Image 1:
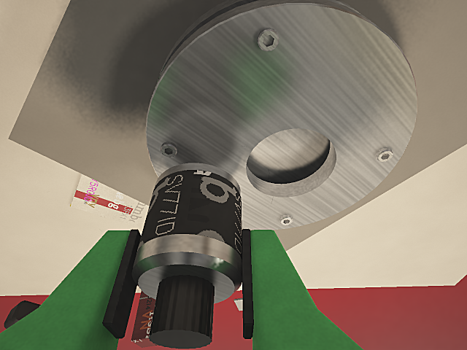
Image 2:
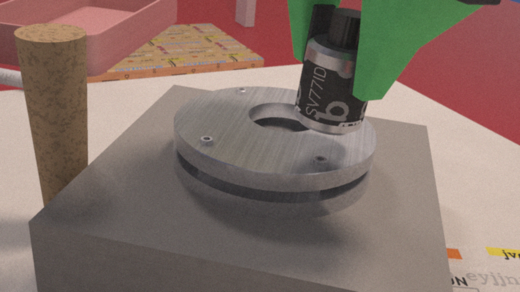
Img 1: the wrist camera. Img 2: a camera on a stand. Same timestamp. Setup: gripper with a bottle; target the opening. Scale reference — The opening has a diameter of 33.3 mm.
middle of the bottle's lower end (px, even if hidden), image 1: [198, 189]
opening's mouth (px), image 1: [290, 166]
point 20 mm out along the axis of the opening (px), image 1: [302, 206]
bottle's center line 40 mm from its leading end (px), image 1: [183, 315]
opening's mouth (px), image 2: [283, 116]
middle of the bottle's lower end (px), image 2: [326, 121]
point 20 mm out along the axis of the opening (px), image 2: [288, 76]
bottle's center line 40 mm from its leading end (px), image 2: [348, 27]
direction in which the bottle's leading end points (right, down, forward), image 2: [-0.15, 0.87, 0.46]
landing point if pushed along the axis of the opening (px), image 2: [322, 147]
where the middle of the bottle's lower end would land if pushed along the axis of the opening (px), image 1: [200, 166]

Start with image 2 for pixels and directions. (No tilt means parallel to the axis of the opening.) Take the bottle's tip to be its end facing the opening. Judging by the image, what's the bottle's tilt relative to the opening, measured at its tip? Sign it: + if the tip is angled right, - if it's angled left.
-4°

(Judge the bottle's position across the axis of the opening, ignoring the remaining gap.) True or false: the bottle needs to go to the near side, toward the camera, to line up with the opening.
False

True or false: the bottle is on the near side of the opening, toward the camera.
True

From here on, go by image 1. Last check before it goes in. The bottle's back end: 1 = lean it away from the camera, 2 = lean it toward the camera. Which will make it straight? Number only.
2

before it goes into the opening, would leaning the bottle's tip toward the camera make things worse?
yes
